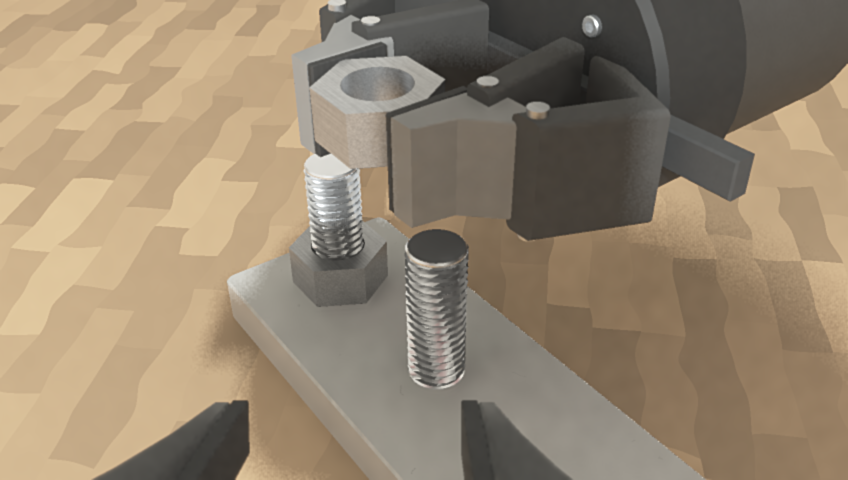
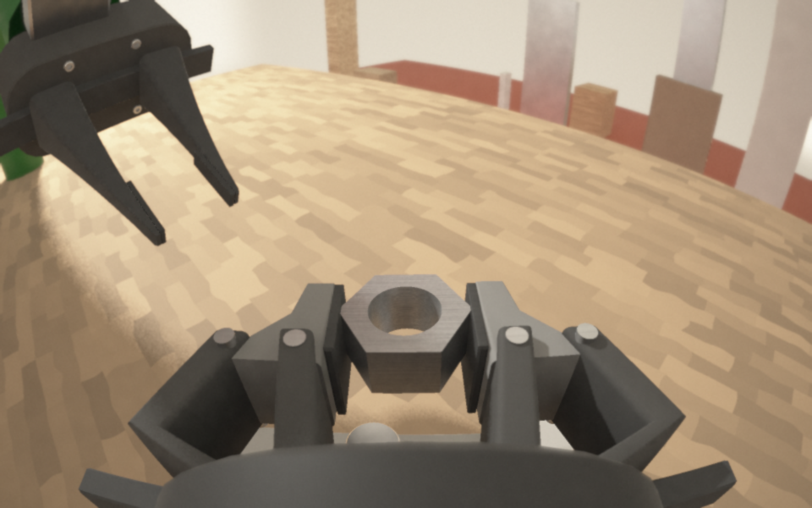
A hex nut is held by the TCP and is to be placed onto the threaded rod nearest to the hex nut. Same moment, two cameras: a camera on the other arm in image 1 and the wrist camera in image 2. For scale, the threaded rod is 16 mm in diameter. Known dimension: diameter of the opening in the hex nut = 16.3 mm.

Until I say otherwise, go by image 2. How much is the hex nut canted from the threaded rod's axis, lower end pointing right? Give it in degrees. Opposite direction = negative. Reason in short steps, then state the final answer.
Lower end at (406, 352)
10 mm back along its center line: (405, 321)
If it were straight, that would be at (406, 322)
The difference has a component of 0.8 px left
At about 4.47 px/mm, that's 0.8 / 4.47 = 0.2 mm
Its back end leans asin(0.2 / 10) = 1° that way, so its lower end points right
Final answer: 1

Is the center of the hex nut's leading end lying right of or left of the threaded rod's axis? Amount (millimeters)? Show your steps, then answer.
Lower end at (406, 352), threaded rod at (372, 444)
Gap along the axis ≈ 29.0 mm
Pushed straight on, it lands at (407, 418)
Its miss has a component of 36.3 px right
Scale that way ≈ 3.55 px/mm
Offset = 36.3 / 3.55 = 10.2 mm
Final answer: Right, 10.2 mm

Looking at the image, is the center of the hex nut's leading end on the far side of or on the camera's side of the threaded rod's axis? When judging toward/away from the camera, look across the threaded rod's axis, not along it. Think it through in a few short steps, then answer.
Image 2: lower end at (406, 352), threaded rod at (372, 444)
Image 1: lower end at (380, 137), threaded rod at (436, 245)
Let g be the gap along the axis, d the offset away from image 2's camera, and s the offset to the right in image 2
s ≈ 10.2 mm
In image 2 it looks 20.7 mm out along the axis: 0.5 g + 0.86 d - 0.07 s = 20.7
In image 1 it looks 24.7 mm out along the axis: 0.81 g - 0.39 d + 0.44 s = 24.7
Solving: g = 28.9 mm, d = 8.1 mm
Final answer: Far side
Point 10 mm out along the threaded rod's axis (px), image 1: (436, 211)
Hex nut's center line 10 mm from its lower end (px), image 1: (378, 98)
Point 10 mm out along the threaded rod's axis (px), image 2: (370, 425)
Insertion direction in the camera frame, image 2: [0.01, 0.82, 0.57]
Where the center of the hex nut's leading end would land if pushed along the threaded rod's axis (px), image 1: (384, 240)

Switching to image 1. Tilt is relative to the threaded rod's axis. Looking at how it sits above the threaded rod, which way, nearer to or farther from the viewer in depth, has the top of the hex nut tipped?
Toward the viewer

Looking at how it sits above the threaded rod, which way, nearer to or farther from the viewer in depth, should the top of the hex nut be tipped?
Away from the viewer
